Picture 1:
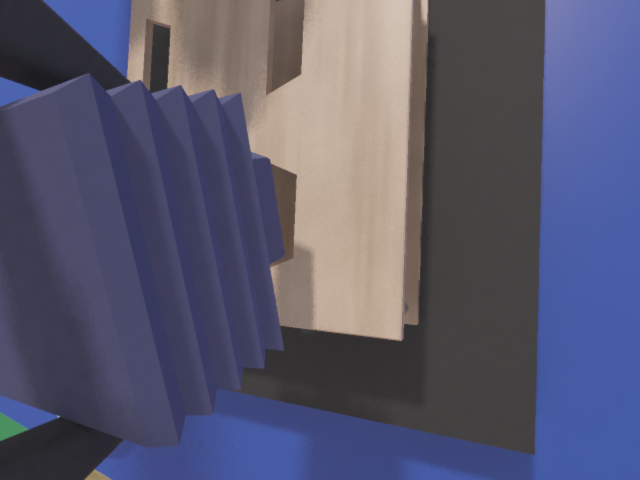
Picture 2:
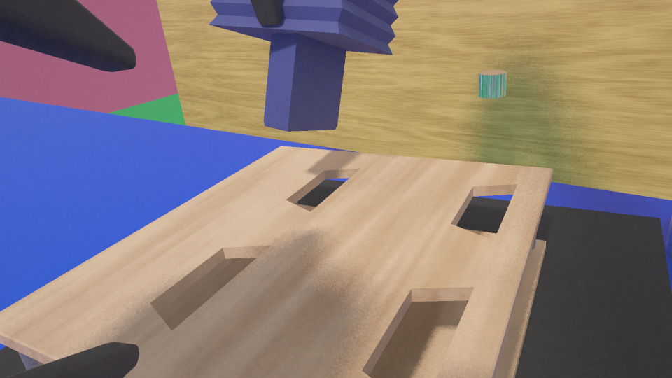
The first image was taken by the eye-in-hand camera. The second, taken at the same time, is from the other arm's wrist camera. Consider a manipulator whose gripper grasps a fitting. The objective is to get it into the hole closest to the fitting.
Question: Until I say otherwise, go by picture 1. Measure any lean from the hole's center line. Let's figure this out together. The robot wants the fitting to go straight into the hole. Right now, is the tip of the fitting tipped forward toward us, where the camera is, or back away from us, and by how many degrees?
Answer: Forward toward us, 2 degrees.
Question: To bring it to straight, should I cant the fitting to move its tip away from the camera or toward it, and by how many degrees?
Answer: Tip away from the camera, 2°
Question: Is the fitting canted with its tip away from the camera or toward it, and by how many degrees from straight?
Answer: Tip toward the camera, 2°
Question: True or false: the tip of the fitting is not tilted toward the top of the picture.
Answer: False
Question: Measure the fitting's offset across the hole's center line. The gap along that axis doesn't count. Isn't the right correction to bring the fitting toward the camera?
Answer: No
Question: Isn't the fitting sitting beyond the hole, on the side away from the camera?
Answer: No
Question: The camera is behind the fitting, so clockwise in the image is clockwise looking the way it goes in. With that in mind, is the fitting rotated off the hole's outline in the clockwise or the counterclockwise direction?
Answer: It's rotated off in the counterclockwise direction.
